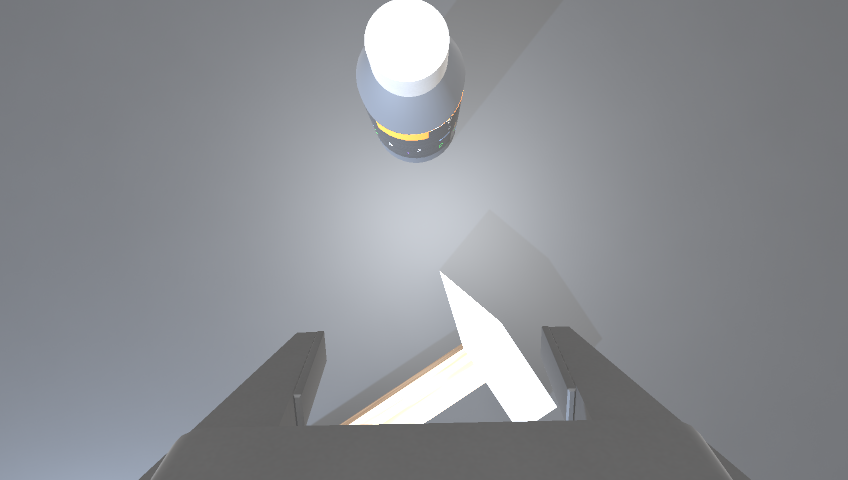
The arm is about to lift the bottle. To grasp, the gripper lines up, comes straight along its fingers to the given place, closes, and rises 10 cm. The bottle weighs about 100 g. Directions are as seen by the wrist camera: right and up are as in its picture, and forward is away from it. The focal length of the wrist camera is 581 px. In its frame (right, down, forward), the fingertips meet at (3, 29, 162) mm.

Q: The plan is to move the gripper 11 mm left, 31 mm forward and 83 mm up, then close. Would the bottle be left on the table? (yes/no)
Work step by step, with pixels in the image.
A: Open fingertips: (309, 81) and (489, 76)
Their height above the table: 115 mm
Way in: clear.
The fingers overlap it by 4 mm from their tips.
They meet a corner or a slope.
That's too steep for friction to hold.
Answer: yes
